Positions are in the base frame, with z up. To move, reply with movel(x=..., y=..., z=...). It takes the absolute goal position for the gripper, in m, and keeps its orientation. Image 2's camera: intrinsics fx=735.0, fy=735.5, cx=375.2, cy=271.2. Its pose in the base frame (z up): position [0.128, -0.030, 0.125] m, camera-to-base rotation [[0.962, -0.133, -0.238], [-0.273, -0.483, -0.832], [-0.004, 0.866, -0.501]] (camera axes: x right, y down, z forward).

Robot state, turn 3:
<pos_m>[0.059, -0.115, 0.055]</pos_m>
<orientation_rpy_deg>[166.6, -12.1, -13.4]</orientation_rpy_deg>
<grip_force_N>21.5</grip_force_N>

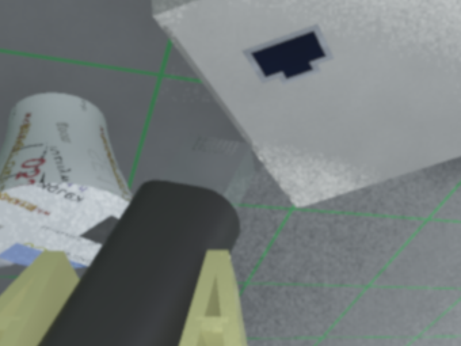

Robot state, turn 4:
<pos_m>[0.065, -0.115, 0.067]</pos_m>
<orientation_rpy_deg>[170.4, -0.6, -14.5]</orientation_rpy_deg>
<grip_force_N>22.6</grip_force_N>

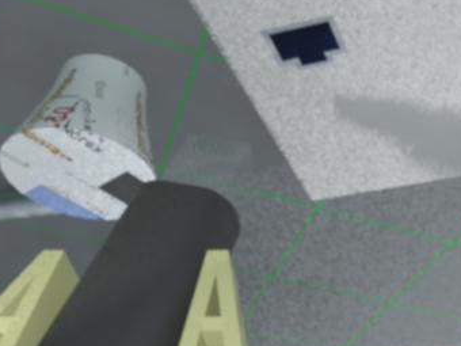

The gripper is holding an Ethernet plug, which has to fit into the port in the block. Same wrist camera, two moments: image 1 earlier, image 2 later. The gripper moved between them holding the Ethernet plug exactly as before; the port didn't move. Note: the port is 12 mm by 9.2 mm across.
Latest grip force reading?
22.6 N
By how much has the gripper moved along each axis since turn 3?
[0.006, 0.000, 0.012]
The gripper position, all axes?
[0.065, -0.115, 0.067]
